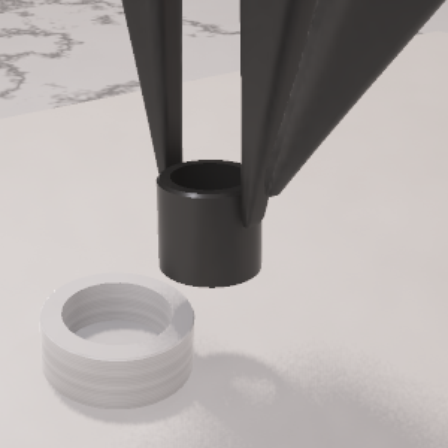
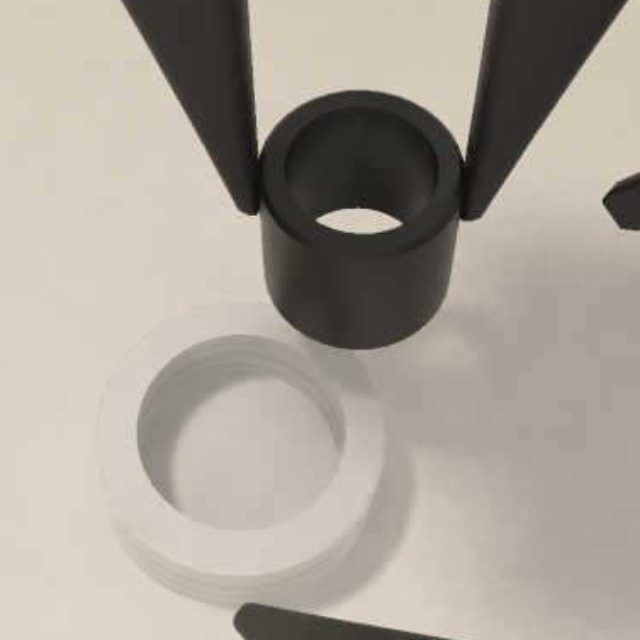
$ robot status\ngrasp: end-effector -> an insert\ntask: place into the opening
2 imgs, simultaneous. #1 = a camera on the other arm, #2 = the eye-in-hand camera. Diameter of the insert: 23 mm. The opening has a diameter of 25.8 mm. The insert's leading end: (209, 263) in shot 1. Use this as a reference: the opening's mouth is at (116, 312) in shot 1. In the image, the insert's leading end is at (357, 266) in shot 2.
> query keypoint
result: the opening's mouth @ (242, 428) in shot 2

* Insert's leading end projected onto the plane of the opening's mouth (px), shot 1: (207, 311)
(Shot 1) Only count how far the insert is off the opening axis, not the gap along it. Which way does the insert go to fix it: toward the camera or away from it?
Toward the camera, 1.7 mm.
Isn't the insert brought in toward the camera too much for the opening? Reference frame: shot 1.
No
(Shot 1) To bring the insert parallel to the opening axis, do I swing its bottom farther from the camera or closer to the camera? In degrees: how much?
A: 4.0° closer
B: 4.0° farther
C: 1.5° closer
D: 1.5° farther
B
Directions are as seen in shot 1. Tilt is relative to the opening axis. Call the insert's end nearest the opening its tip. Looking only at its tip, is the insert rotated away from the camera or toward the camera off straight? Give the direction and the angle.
Toward the camera, 4.0°
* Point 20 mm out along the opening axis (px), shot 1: (116, 235)
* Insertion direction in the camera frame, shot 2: [-0.09, 0.56, 0.83]
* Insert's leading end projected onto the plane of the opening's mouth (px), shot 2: (346, 314)
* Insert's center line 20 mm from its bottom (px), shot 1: (209, 180)
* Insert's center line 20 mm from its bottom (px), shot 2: (361, 173)
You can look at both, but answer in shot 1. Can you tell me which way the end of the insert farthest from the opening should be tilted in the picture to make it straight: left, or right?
Right
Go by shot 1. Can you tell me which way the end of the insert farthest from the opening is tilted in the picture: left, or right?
Left
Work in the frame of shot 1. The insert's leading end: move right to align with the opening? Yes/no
No
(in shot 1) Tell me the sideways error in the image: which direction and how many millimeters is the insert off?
Right, 20.9 mm
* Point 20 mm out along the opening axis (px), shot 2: (248, 356)
